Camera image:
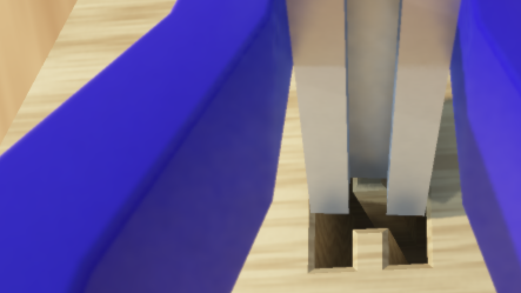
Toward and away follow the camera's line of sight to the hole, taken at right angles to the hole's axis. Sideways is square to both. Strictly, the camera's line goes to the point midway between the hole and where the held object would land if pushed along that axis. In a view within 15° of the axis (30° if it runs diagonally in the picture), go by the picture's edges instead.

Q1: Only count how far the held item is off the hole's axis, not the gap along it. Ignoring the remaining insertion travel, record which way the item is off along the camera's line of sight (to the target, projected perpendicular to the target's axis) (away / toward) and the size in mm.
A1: Away, 4.4 mm
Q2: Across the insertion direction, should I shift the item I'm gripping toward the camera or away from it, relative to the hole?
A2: I should shift it toward the camera.
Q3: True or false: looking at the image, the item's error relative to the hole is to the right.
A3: True
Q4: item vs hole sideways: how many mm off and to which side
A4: 2.7 mm, right
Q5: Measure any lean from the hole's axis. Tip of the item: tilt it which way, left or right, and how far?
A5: 10° to the right
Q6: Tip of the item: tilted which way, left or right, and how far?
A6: 10° to the left
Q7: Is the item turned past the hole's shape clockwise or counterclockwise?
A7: clockwise
